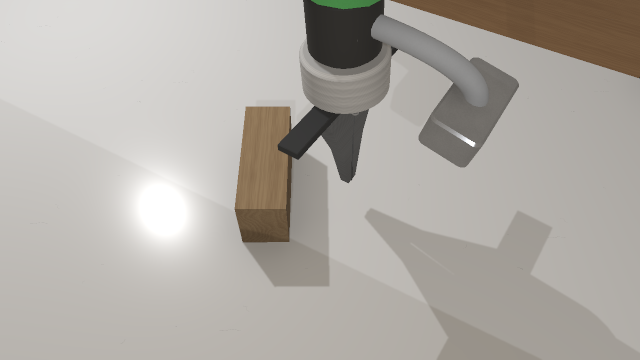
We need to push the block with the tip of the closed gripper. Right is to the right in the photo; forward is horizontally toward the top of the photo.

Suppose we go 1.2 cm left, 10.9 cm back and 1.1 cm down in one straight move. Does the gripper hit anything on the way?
No
